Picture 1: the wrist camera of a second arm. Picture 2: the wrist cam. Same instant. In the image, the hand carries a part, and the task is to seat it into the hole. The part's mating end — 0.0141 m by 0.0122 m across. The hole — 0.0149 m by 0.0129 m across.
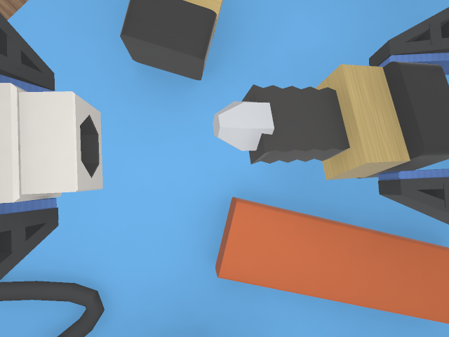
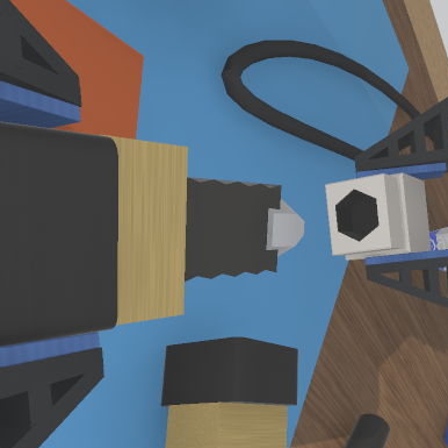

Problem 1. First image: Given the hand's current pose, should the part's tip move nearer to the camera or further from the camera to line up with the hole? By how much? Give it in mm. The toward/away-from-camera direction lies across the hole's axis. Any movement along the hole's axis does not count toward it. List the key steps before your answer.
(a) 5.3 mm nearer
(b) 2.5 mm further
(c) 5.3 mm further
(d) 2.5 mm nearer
The first image: tip at (216, 125), hole at (90, 146)
The second image: tip at (295, 227), hole at (356, 215)
Let g be the gap along the axis, d the offset away from the first image's camera, and s the offset downward in the first image
s ≈ -4.1 mm
In the first image it looks 30.0 mm out along the axis: 0.96 g + 0.3 d + 0.01 s = 30.0
In the second image it looks 14.0 mm out along the axis: 0.44 g + 0.82 d + 0.36 s = 14.0
Solving: g = 30.5 mm, d = 2.5 mm
So: d
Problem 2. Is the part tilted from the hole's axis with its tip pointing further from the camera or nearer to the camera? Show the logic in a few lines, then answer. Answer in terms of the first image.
If it were straight, the part would be seen about 95° from end-on
It's seen about 107° from end-on
Its rear end leans 107 - 95 = 12° further from the camera, so its tip points nearer to the camera
So: Nearer
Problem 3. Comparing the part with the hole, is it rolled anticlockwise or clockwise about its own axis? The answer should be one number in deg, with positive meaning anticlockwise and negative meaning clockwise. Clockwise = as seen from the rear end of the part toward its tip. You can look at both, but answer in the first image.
-14
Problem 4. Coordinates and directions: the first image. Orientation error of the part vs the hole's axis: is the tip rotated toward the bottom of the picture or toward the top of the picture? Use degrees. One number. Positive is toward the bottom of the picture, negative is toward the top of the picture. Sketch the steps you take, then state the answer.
Tip at (216, 125)
50 mm back along its center line: (372, 124)
If it were straight, that would be at (398, 120)
The difference has a component of 2.7 px toward the bottom of the picture
At about 3.49 px/mm, that's 2.7 / 3.49 = 0.8 mm
Its rear end leans asin(0.8 / 50) = 1° that way, so its tip points toward the top of the picture
So: -1
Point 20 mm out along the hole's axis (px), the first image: (174, 143)
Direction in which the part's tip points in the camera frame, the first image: [-0.95, 0.05, -0.31]
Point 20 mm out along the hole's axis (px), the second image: (322, 210)
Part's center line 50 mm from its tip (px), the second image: (73, 227)
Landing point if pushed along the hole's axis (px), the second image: (352, 231)
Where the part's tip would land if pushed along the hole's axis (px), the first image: (92, 129)
